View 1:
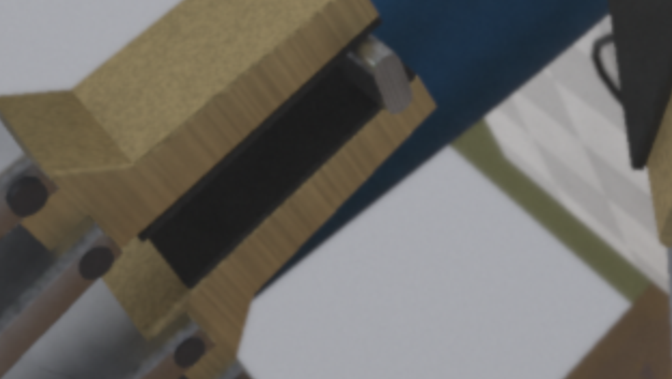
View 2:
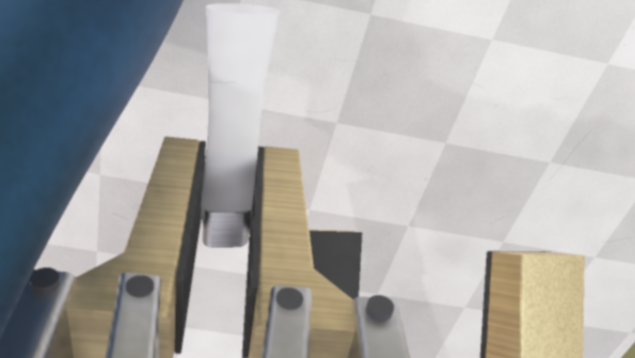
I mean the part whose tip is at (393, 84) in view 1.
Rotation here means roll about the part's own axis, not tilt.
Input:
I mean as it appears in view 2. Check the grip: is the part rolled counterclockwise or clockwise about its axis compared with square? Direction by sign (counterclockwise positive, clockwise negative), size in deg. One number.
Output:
+8
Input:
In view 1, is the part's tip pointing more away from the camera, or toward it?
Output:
Toward
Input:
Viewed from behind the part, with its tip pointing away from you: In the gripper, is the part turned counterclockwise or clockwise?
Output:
Counterclockwise
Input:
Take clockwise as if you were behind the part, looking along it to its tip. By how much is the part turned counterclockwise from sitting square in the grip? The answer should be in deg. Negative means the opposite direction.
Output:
+8
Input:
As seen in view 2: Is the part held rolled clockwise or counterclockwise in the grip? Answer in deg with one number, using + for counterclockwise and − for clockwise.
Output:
+8
